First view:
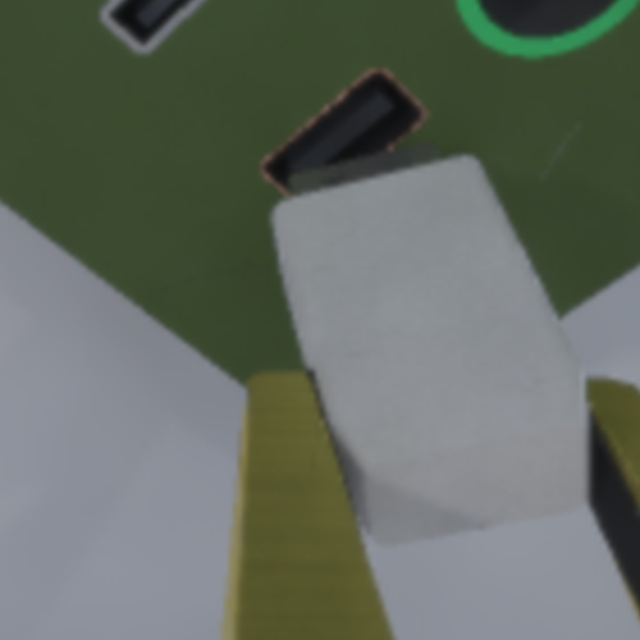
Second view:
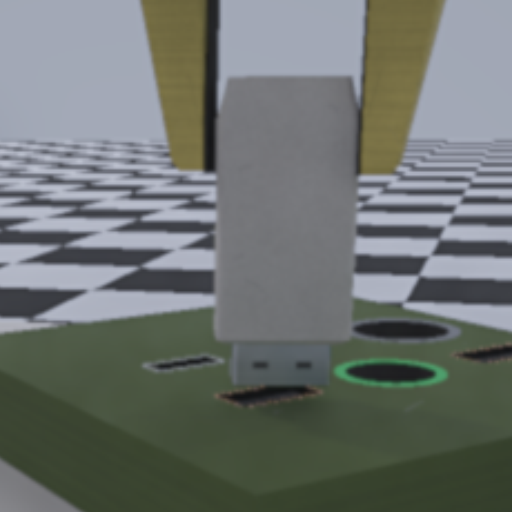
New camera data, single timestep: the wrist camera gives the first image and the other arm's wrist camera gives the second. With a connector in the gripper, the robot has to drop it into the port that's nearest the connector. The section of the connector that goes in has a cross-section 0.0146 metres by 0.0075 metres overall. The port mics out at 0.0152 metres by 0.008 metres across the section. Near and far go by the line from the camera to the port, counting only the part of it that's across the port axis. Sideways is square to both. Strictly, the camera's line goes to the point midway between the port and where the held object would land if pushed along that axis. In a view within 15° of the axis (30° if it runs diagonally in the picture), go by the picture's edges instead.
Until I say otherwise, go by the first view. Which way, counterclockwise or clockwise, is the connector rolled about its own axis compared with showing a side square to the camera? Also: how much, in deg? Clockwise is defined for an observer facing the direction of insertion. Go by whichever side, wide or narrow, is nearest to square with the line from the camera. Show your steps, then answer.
Across its tip, its midline runs from [292, 205] to [437, 169]
Square to the camera, that would run from [295, 215] to [434, 158]
So it's rolled about 10° clockwise
=> 10° clockwise

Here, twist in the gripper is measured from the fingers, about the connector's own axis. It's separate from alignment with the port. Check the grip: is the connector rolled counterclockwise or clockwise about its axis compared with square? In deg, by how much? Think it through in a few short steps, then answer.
Across its tip, its midline runs from [292, 205] to [437, 169]
Square in the fingers, that would run from [293, 185] to [435, 189]
So it's rolled about 18° counterclockwise
=> 18° counterclockwise

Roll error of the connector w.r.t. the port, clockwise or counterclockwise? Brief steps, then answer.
Across its tip, its midline runs from [292, 205] to [437, 169]
Matched to the port, that would run from [308, 232] to [423, 139]
So it's rolled about 32° clockwise
=> Clockwise

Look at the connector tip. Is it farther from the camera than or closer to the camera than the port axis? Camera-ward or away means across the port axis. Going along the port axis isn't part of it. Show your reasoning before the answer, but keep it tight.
The first view: tip at [364, 187], port at [342, 141]
The second view: tip at [279, 380], port at [269, 394]
Let g be the gap along the axis, d the offset away from the first view's camera, and s the offset to the right in the first view
s ≈ 0.6 mm
In the first view it looks 5.1 mm out along the axis: 0.55 g + 0.84 d = 5.1
In the second view it looks 2.1 mm out along the axis: 0.97 g - 0.25 d + 0.06 s = 2.1
Solving: g = 3.2 mm, d = 4.0 mm
=> Farther
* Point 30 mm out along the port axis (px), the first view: [404, 324]
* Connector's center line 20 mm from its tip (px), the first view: [407, 305]
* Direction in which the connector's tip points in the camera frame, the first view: [0.00, -0.68, 0.73]
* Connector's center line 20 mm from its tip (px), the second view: [283, 247]
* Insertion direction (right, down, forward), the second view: [0.01, 0.95, 0.32]
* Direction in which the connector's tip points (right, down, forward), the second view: [0.00, 0.95, 0.31]
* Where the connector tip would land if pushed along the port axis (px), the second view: [279, 400]
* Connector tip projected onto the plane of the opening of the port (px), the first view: [358, 170]

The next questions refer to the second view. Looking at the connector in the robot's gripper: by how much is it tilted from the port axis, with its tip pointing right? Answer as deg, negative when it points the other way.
-1
